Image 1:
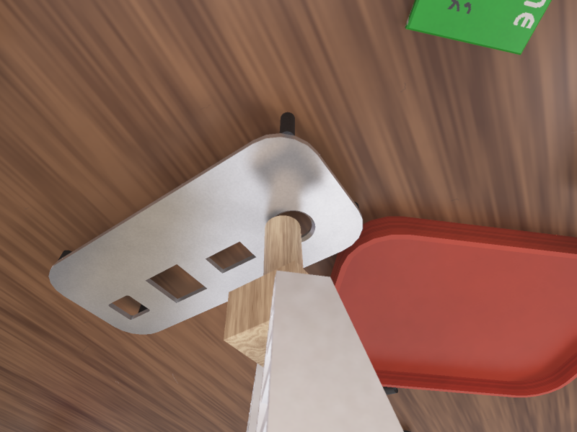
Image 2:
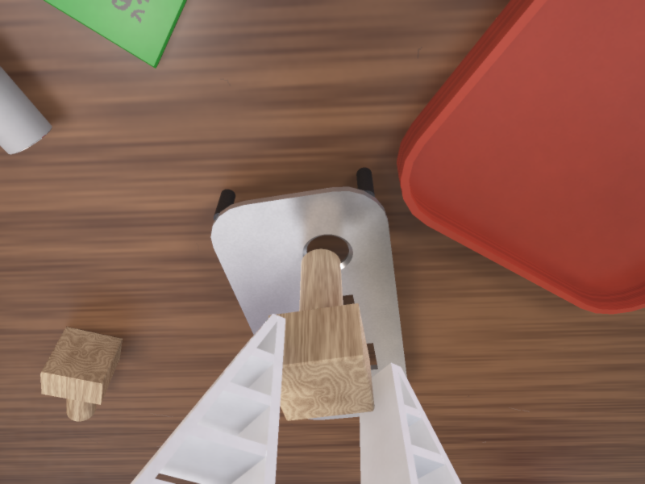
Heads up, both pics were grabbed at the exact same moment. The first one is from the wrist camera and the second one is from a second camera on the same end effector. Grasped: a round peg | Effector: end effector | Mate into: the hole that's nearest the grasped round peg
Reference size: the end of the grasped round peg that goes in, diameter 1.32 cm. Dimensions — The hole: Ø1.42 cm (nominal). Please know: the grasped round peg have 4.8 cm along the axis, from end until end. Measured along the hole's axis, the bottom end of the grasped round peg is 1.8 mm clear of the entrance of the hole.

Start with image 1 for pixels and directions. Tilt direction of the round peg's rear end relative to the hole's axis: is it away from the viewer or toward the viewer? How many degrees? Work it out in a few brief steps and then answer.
Tip at [282, 229]
20 mm back along its center line: [283, 269]
If it were straight, that would be at [281, 269]
The difference has a component of 0.1 px away from the viewer
At about 2.03 px/mm, that's 0.1 / 2.03 = 0.0 mm
Its rear end leans asin(0.0 / 20) = 0° that way
Answer: 0 degrees
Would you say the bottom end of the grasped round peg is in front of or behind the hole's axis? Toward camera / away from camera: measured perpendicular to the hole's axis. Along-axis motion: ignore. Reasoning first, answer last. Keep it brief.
Image 1: tip at [282, 229], hole at [292, 227]
Image 2: tip at [320, 264], hole at [327, 253]
Let g be the gap along the axis, d the offset away from image 1's camera, and s the offset to the right in image 1
s ≈ -3.8 mm
In image 1 it looks 0.6 mm out along the axis: 0.67 g + 0.74 d + 0.01 s = 0.6
In image 2 it looks -2.3 mm across the axis (right is positive): 0.91 d + 0.42 s = -2.3
Solving: g = 1.8 mm, d = -0.8 mm
Answer: in front
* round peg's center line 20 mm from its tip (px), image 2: [321, 308]
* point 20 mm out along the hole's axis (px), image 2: [327, 298]
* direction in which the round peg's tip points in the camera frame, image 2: [-0.01, -0.63, 0.78]
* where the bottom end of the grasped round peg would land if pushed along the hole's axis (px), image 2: [321, 260]
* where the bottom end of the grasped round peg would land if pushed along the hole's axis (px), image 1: [282, 225]
